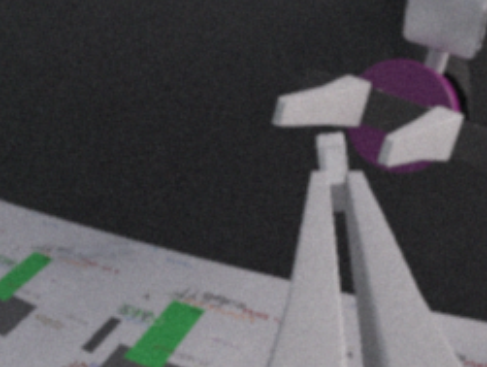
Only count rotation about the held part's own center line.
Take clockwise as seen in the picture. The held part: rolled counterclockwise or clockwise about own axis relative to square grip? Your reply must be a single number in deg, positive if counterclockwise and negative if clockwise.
7
